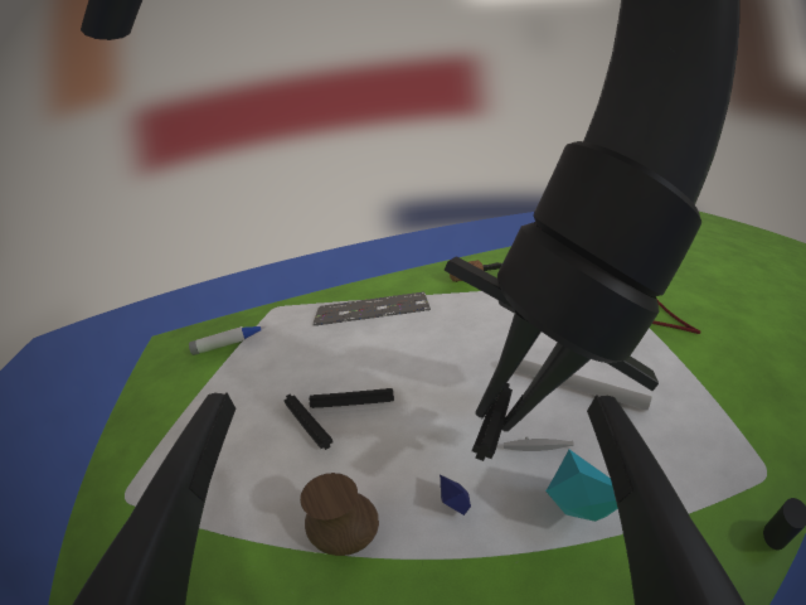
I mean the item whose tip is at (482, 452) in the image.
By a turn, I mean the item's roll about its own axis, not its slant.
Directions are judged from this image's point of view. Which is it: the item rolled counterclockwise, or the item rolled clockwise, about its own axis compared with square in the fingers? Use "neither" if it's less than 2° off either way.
Counterclockwise
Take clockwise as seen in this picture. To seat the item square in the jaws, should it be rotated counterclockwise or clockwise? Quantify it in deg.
Clockwise, 10°
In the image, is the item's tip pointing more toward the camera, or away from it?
Toward
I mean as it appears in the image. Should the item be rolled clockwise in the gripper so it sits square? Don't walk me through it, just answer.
Yes
